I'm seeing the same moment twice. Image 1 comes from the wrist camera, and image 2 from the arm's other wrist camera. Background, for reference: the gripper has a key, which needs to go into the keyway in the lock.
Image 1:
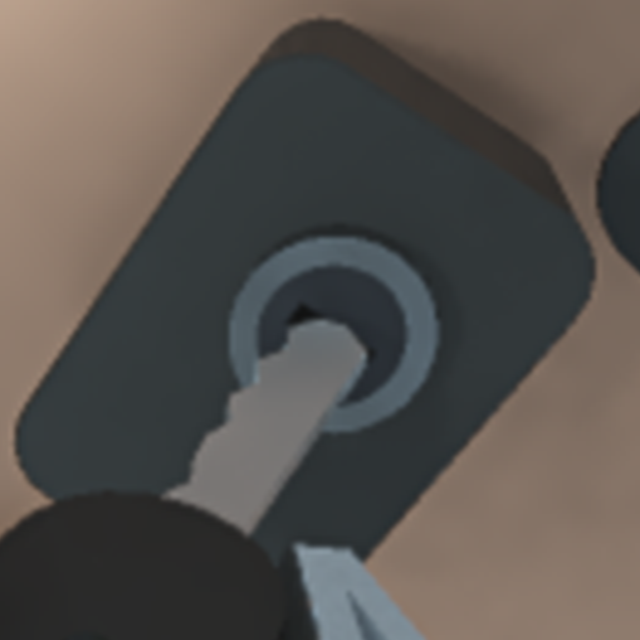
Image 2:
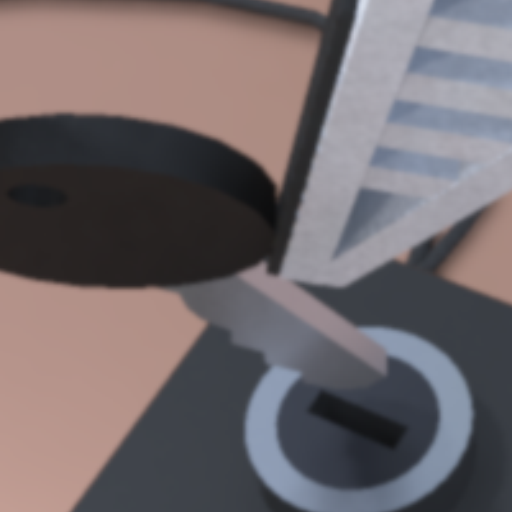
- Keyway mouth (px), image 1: [330, 337]
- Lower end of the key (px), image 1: [331, 332]
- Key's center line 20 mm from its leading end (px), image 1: [249, 444]
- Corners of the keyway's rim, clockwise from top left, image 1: [301, 301], [376, 352], [360, 373], [284, 323]
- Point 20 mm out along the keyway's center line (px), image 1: [321, 398]
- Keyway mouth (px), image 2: [357, 419]
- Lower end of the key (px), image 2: [353, 375]
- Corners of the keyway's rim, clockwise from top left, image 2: [321, 389], [409, 427], [394, 450], [306, 412]
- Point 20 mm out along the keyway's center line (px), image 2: [330, 284]
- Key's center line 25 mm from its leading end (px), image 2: [223, 291]
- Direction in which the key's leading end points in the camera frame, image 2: [0.50, 0.17, 0.85]
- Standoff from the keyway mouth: 4.4 mm
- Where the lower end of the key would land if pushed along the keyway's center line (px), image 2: [358, 403]
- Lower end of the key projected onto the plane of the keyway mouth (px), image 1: [333, 321]
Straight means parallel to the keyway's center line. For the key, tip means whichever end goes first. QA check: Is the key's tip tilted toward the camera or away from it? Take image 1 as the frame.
The tip is tilted 18° toward the camera.
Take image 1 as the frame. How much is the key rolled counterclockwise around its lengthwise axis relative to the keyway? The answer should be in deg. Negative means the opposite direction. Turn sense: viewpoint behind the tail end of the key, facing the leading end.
23
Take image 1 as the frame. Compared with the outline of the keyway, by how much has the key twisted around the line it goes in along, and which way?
Anticlockwise, 23°.
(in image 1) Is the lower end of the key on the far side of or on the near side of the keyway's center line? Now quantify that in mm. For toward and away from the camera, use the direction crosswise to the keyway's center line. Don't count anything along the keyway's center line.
1.7 mm to the near side
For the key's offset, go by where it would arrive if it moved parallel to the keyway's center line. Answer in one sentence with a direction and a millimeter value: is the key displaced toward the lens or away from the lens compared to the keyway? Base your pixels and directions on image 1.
It is displaced 1.7 mm toward the lens.
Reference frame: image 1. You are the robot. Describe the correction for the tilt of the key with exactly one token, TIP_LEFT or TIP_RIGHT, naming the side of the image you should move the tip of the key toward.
TIP_LEFT
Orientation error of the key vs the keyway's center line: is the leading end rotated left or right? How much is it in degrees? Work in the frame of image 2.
20° right
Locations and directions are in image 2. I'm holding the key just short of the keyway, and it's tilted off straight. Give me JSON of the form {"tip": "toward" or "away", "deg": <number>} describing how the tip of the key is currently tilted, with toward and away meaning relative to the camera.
{"tip": "away", "deg": 14}
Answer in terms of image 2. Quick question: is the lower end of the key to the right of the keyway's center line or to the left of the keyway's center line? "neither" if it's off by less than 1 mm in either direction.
neither
